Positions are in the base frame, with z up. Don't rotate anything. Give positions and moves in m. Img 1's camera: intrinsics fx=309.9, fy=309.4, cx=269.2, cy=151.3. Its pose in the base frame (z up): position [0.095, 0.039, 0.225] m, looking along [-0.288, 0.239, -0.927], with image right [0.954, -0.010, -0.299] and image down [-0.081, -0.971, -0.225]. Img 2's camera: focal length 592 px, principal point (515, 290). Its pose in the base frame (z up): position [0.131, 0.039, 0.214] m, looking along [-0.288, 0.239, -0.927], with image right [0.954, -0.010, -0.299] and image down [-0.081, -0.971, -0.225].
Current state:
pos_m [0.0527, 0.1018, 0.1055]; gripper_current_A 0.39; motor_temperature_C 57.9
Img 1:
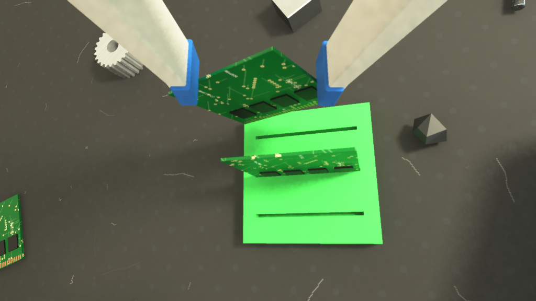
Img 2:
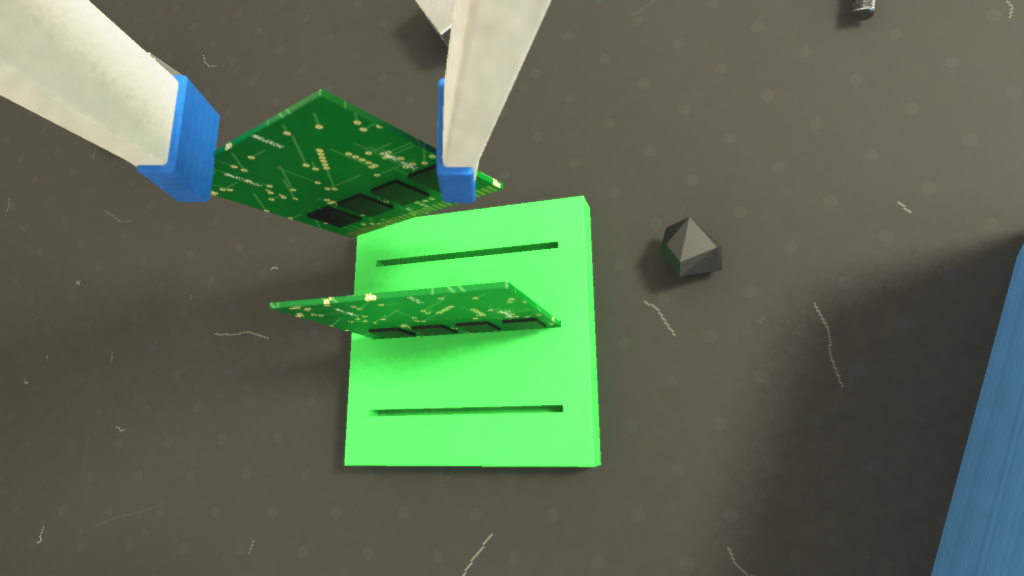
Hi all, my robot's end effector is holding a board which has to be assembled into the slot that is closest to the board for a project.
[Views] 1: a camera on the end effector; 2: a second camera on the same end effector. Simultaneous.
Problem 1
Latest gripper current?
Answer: 0.39 A
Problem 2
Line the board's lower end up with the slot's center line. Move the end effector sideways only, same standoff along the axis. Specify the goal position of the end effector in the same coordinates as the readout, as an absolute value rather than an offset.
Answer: [0.0576, 0.0951, 0.1055]
